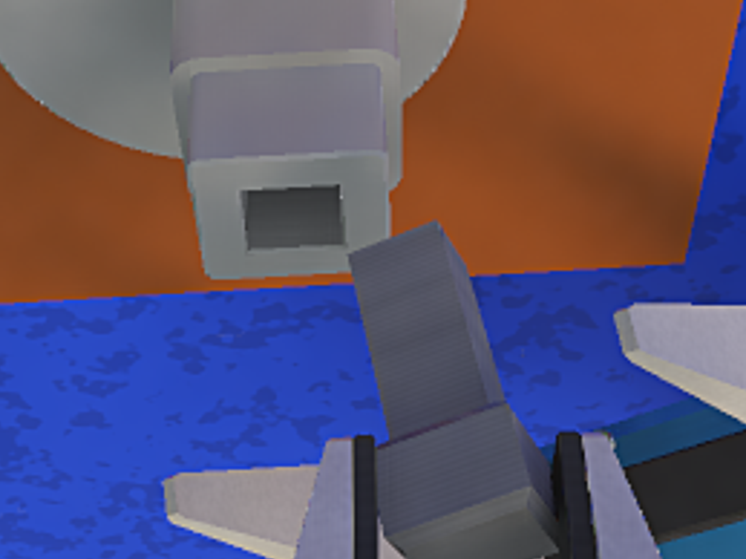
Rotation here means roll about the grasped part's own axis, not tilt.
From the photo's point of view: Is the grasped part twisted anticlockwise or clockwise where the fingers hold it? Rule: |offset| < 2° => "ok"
anticlockwise

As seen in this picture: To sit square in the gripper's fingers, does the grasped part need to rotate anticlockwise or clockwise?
clockwise

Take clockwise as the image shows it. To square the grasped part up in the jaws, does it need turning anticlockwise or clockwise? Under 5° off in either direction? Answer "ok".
clockwise
